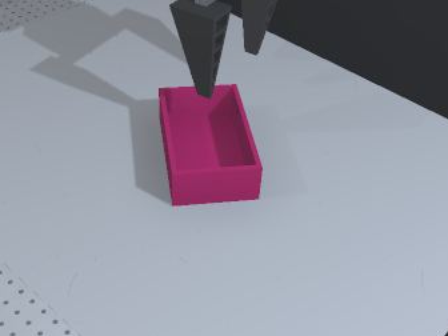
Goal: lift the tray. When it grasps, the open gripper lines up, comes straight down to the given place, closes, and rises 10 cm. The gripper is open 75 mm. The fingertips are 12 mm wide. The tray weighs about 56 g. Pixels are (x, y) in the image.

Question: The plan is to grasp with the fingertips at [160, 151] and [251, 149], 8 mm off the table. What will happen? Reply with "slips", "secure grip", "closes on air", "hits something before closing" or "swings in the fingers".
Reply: secure grip
